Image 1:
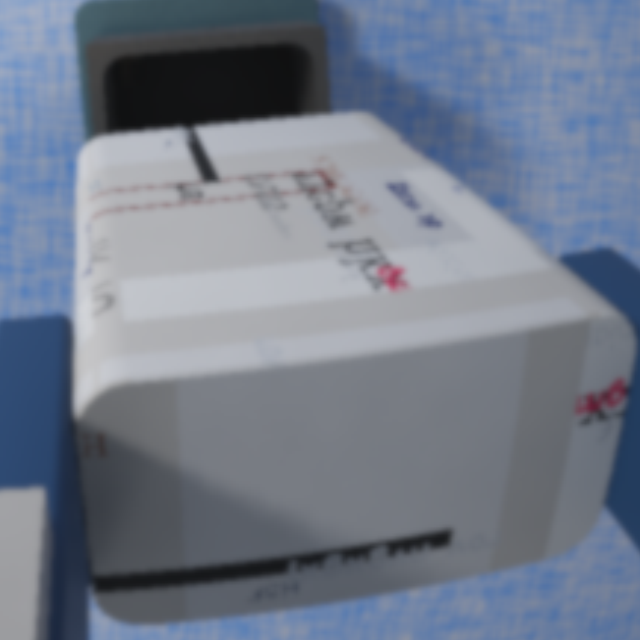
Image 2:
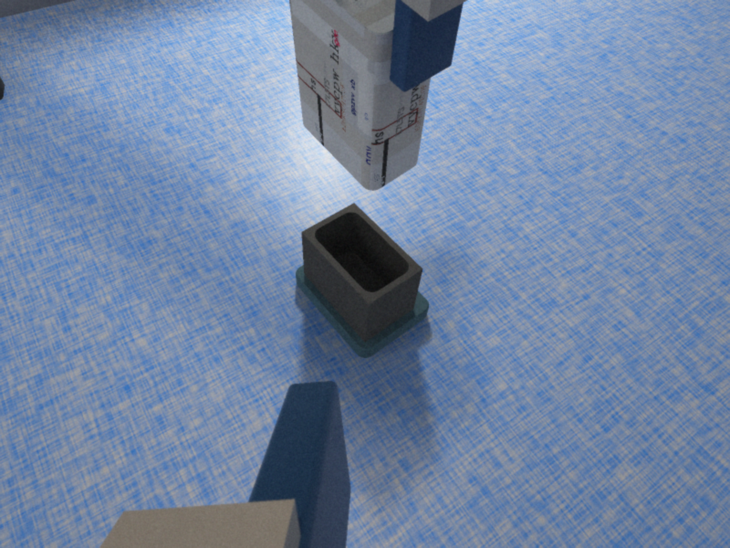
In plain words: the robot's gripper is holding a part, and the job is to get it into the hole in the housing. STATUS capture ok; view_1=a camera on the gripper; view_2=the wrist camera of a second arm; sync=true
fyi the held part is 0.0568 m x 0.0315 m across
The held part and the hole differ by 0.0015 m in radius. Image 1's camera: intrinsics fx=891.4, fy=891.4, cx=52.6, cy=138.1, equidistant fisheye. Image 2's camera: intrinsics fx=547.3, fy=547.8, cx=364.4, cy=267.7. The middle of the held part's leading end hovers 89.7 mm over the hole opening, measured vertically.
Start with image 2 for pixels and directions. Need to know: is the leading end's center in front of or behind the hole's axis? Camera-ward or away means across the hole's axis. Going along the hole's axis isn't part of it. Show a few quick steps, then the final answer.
Leading end at (359,141), hole at (361,250)
Gap along the axis ≈ 89.7 mm
Pushed straight in, it lands at (352,254)
Its miss has a component of 5.1 px toward the viewer
Scale that way ≈ 1.28 px/mm
Offset = 5.1 / 1.28 = 4.0 mm
Final answer: in front

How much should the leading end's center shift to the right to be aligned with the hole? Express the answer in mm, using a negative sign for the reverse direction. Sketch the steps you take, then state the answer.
Leading end at (359,141), hole at (361,250)
Gap along the axis ≈ 89.7 mm
Pushed straight in, it lands at (352,254)
Its miss has a component of 7.8 px to the left
Scale that way ≈ 1.62 px/mm
Offset = 7.8 / 1.62 = 4.8 mm
Final answer: +4.8

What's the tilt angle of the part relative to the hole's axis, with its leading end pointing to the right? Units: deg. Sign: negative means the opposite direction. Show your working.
Leading end at (359,141)
50 mm back along its center line: (360,56)
If it were straight, that would be at (364,46)
The difference has a component of 3.2 px to the left
At about 2.46 px/mm, that's 3.2 / 2.46 = 1.3 mm
Its rear end leans asin(1.3 / 50) = 1° that way, so its leading end points to the right
Final answer: +1

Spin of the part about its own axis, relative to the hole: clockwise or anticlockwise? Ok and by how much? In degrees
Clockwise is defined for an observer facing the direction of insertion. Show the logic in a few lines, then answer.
Across its leading end, its midline runs from (333,156) to (384,126)
Matched to the hole, that would run from (333,156) to (384,126)
So it's rolled about 0°
Final answer: 0°

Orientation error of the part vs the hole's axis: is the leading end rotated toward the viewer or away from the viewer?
away

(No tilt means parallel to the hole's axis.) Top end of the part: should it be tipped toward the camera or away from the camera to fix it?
away
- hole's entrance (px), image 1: (211,110)
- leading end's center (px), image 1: (238,206)
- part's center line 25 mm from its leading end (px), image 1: (264,259)
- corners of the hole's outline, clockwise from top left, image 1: (100,57), (313,40), (319,162), (111,178)
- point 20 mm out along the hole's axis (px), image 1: (216,119)
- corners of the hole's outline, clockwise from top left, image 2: (310,232), (353,208), (413,267), (369,296)
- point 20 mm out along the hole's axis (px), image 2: (362,229)
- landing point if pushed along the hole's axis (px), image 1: (212,132)

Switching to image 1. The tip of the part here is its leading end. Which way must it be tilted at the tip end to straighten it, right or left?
right

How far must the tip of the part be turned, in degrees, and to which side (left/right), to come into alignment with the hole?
5 degrees, right
